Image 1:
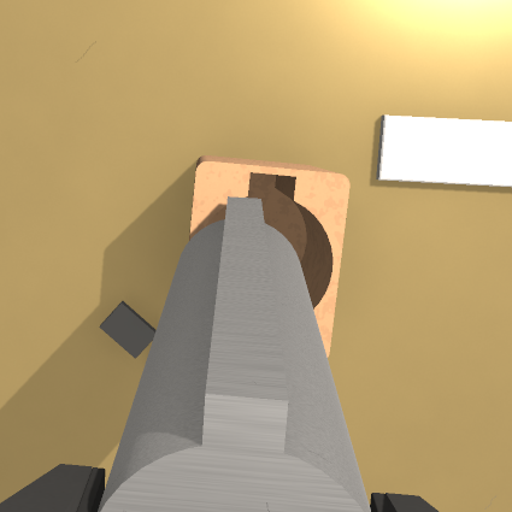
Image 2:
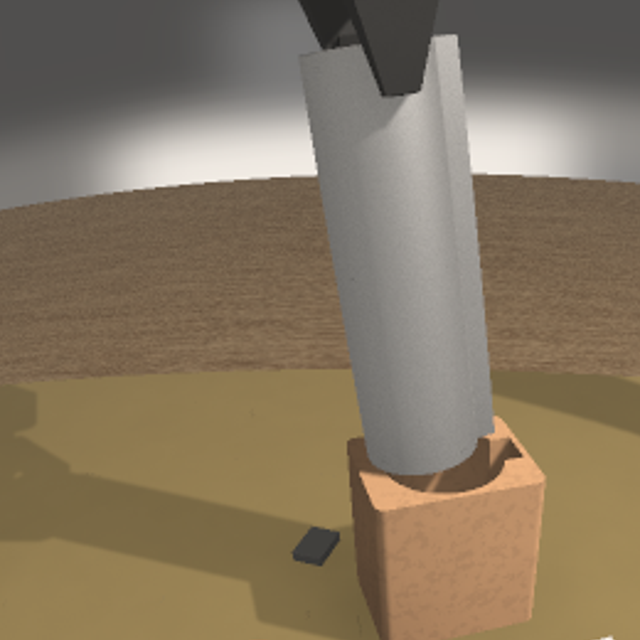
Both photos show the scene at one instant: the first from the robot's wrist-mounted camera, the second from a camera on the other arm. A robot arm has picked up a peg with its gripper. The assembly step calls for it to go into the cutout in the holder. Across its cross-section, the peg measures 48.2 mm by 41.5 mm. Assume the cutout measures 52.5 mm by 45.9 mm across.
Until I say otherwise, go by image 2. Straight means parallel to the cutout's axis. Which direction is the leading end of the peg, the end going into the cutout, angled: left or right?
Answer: right
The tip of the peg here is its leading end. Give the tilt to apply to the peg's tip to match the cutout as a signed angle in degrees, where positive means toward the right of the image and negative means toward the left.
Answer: -6°
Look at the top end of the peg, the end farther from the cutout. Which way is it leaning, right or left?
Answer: Left
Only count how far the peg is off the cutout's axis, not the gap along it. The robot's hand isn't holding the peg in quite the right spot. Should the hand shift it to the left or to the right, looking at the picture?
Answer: It should shift it to the right.
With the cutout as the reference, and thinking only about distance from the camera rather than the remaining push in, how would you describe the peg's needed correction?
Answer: Closer to the camera
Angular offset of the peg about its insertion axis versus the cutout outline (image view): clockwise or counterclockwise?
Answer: counterclockwise
